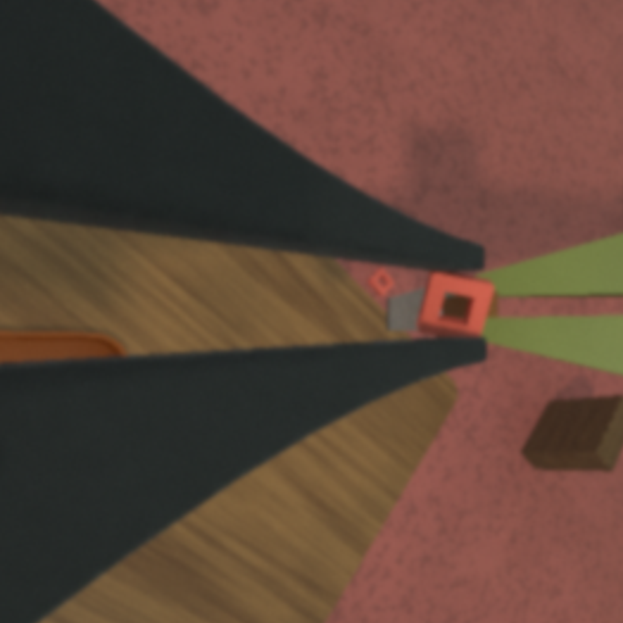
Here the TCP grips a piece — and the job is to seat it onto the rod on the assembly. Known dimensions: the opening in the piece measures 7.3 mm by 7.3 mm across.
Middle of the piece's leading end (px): (453,302)
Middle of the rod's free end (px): (486,304)
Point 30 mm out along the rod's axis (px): (524,300)
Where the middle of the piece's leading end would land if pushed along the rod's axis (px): (448,303)
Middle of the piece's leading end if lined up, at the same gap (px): (493,303)
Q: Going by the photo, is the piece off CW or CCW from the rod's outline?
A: It's off 12° CW.
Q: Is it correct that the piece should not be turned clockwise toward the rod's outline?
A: Yes
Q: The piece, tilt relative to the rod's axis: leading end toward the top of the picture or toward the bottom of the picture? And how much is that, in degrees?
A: Hard to tell from this view: somewhere between 33° up and 1° up. I'd look again from closer, or from another side.
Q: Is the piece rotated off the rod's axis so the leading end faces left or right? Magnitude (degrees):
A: Unclear from this view: probably between 10° left and 23° right. A closer look or another angle would help.
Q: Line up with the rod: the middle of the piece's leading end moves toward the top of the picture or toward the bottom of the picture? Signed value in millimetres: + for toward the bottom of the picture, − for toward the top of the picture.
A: +0.1
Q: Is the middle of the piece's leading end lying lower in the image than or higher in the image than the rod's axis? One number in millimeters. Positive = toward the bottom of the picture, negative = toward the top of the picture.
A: -0.1
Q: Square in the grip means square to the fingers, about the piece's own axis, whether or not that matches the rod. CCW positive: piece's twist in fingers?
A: -12°
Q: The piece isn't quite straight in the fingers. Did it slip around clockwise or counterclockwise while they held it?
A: It slipped around clockwise, 12 degrees.
